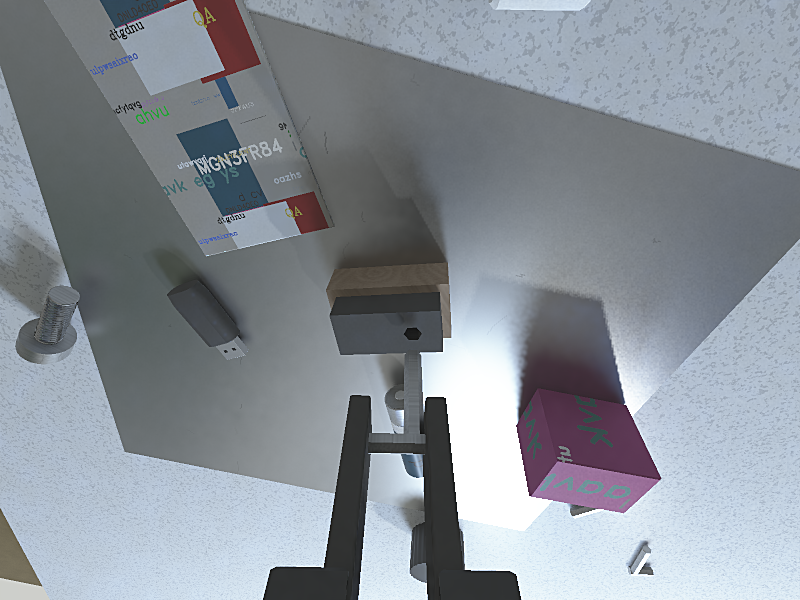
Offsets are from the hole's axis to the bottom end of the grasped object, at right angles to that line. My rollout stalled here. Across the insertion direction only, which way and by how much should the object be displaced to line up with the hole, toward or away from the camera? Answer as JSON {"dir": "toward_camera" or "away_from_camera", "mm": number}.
{"dir": "toward_camera", "mm": 5.1}
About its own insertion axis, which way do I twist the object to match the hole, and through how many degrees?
Counterclockwise, through 8 degrees.
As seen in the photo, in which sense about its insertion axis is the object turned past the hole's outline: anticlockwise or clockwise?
clockwise
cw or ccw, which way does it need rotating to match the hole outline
ccw
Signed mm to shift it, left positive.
0.7 mm
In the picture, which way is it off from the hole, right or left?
right
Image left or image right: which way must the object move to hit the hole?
Image left
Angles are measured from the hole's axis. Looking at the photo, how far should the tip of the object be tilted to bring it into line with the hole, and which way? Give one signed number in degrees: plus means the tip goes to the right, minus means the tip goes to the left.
4°
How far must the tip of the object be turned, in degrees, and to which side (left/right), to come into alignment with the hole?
4 degrees, right
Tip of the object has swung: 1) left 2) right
1
